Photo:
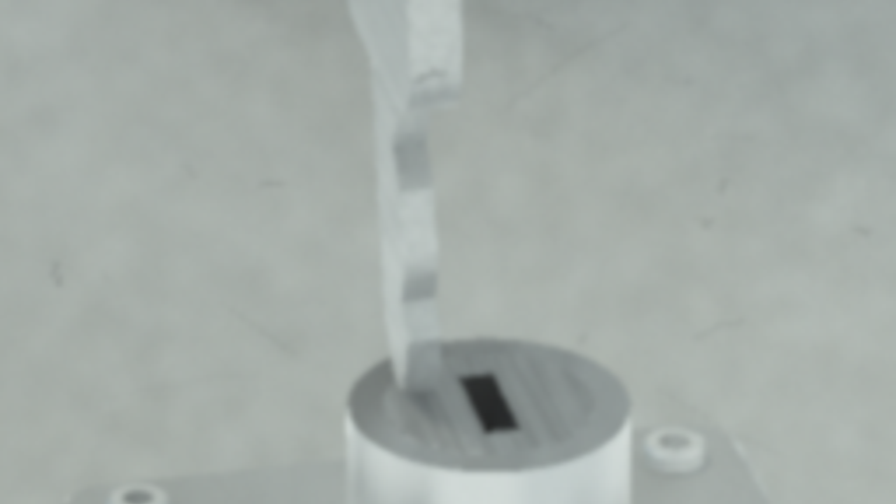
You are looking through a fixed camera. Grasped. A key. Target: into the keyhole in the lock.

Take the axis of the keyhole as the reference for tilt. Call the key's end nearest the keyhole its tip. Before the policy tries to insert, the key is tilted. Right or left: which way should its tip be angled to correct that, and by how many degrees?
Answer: Left, 2 degrees
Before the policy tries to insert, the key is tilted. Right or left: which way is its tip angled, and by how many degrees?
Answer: Right, 2 degrees
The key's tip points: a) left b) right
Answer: b
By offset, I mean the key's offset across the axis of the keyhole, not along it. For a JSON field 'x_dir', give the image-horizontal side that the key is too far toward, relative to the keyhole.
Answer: left
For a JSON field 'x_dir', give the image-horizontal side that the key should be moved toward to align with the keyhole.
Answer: right
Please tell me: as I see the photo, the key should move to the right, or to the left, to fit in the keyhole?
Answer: To the right
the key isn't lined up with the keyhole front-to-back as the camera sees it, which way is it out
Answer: back, away from the camera
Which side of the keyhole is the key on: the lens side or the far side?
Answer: the far side
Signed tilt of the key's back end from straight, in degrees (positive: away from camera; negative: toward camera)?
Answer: -2°
